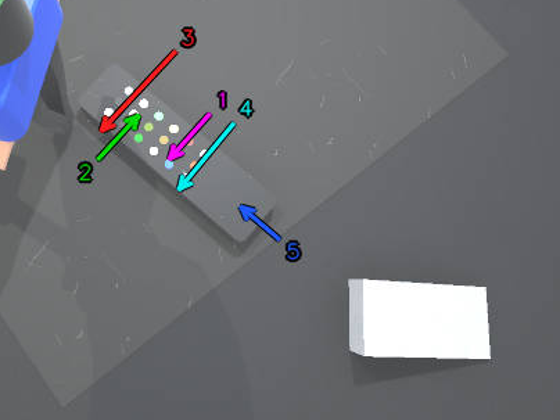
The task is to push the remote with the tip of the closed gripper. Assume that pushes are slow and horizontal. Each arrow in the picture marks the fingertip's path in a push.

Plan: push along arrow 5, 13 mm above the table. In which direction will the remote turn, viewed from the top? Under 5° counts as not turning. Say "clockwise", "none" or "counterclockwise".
none
